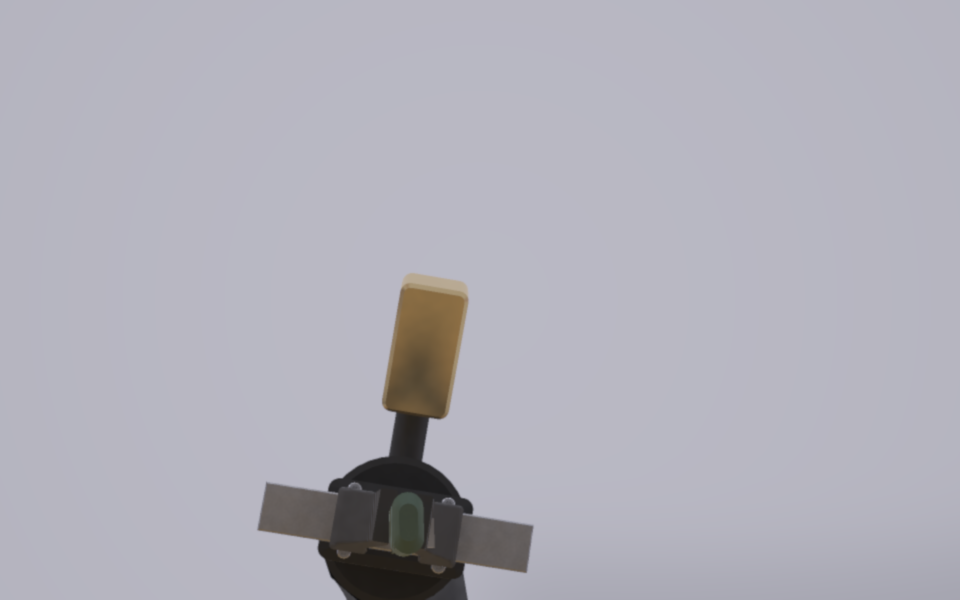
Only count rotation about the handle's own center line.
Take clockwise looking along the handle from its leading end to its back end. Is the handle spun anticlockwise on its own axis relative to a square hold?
Yes
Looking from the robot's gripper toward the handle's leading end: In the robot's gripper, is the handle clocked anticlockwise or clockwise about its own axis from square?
Clockwise
